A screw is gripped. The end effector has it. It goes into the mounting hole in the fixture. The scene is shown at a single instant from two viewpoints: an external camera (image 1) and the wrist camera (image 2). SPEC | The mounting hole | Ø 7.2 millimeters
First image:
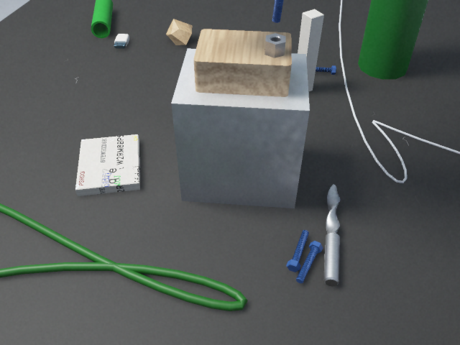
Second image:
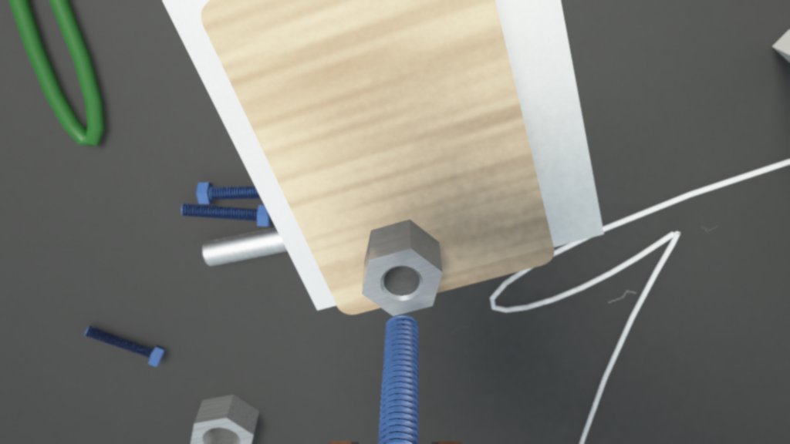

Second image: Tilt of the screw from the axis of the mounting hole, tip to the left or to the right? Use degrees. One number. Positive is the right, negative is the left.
2
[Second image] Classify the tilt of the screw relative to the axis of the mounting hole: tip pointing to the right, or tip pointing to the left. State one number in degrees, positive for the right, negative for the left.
2
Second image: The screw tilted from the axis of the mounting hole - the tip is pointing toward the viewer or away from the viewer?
Toward
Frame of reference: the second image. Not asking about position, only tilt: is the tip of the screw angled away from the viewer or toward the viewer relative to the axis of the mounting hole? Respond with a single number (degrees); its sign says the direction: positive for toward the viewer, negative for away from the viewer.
5
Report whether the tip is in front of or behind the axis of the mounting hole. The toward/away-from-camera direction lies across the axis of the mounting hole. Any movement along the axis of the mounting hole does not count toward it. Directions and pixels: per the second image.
In front
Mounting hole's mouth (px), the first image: (275, 38)
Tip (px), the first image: (276, 20)
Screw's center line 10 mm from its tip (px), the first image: (278, 7)
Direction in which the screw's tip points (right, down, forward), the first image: [-0.07, 0.66, 0.75]
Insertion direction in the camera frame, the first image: [0.00, 0.71, 0.70]
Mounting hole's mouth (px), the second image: (401, 283)
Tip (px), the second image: (402, 326)
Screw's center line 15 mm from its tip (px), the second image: (400, 394)
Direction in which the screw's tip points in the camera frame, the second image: [0.03, -0.58, 0.81]
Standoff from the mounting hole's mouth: 13.7 mm
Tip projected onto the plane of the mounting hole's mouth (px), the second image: (401, 280)
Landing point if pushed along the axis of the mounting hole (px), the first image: (274, 38)
